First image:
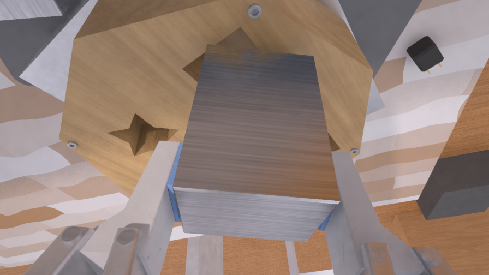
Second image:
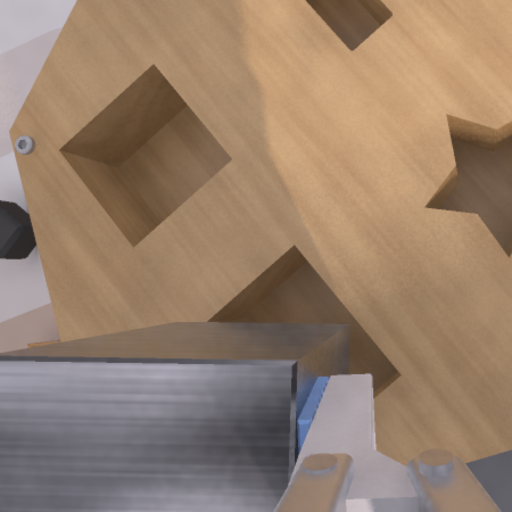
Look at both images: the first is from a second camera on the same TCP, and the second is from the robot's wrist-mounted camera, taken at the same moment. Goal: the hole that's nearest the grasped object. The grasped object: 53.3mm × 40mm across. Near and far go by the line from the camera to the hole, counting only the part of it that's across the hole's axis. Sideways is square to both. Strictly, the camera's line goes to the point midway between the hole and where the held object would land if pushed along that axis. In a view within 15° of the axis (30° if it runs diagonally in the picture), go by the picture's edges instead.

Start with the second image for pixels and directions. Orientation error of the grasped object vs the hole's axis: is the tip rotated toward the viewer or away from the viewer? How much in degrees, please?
5.8° away
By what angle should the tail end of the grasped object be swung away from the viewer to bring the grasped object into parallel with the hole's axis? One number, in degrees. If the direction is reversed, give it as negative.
5.8
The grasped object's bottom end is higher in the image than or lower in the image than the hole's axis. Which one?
Lower
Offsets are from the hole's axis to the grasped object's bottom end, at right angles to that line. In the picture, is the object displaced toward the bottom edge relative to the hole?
Yes
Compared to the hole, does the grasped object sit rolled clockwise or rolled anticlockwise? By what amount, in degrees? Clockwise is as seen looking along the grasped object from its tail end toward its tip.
48.7° anticlockwise
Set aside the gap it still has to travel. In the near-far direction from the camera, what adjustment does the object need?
Move it nearer the camera.
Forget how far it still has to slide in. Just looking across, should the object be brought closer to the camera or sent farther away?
closer
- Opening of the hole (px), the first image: (240, 80)
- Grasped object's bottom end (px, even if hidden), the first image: (255, 80)
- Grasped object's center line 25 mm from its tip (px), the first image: (254, 113)
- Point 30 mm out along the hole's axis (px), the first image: (242, 116)
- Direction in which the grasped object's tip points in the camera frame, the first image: [0.04, -0.78, 0.62]
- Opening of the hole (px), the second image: (298, 350)
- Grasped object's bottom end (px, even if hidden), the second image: (261, 388)
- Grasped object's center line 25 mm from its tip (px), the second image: (236, 407)
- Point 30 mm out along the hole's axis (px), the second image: (265, 365)
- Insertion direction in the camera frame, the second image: [0.12, 0.08, 0.99]
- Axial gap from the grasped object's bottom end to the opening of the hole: 12.3 mm
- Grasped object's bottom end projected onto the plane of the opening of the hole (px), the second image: (275, 381)
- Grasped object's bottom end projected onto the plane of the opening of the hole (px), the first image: (254, 67)
